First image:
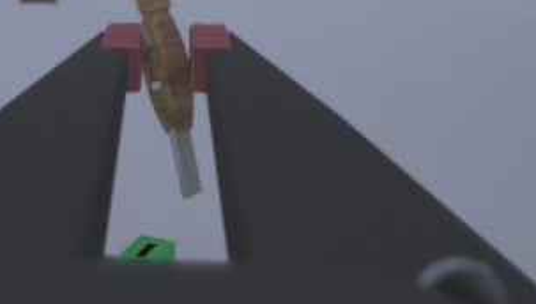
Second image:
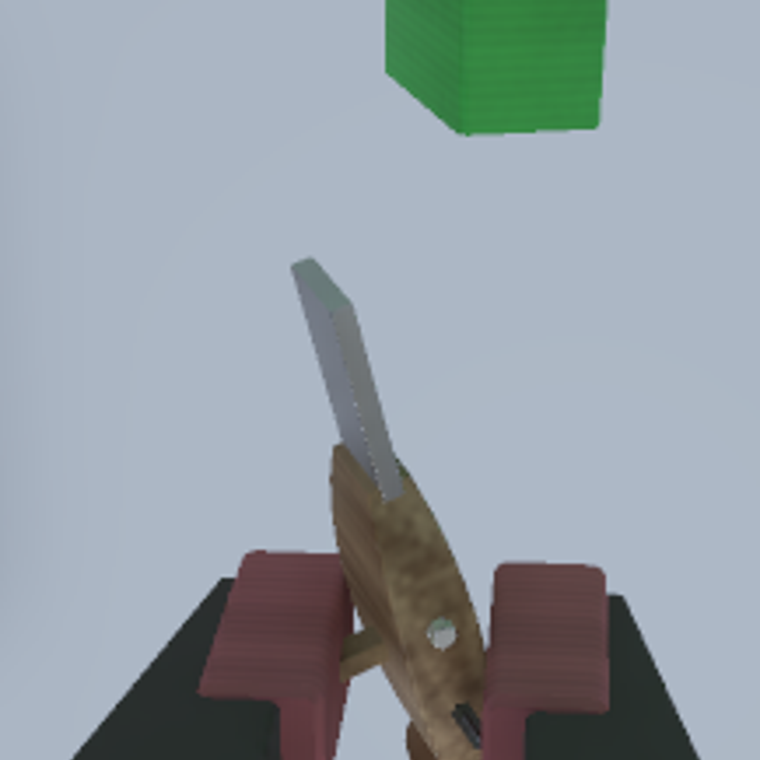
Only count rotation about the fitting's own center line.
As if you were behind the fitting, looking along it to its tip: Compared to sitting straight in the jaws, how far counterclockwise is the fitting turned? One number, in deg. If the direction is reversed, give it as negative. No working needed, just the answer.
-28
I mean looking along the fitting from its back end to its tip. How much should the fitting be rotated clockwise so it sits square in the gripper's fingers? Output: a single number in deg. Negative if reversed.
-28
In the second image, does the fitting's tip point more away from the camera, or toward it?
toward
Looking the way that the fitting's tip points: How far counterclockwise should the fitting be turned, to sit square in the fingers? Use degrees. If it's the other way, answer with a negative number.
+28
